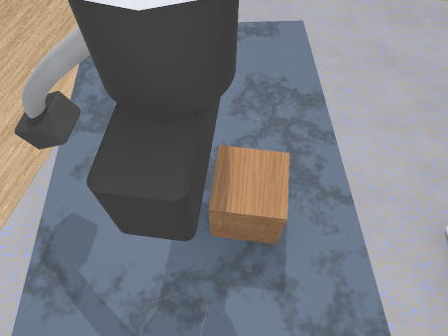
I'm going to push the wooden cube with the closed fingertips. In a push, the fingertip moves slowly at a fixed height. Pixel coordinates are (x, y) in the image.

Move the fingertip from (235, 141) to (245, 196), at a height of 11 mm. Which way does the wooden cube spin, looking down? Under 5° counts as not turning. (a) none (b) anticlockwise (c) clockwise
a
